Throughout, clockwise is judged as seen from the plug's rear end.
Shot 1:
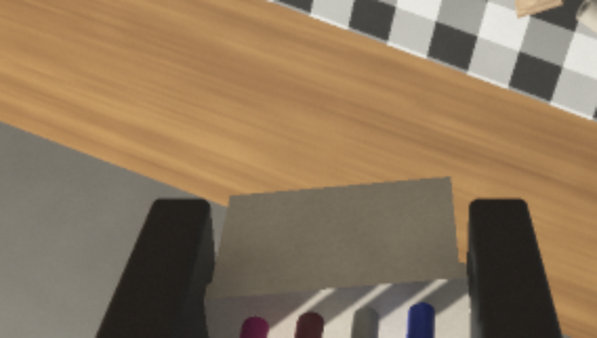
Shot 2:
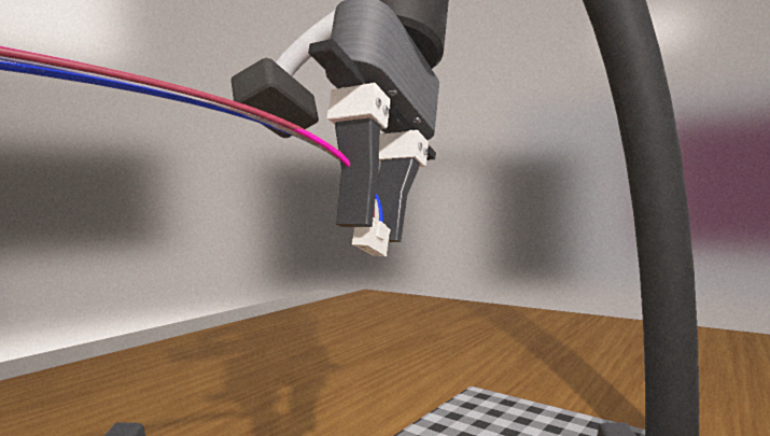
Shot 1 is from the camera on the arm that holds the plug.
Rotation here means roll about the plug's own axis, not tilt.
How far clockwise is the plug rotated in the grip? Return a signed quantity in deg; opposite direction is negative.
-6
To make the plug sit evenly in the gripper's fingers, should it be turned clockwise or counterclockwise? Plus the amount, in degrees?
clockwise, 6 deg
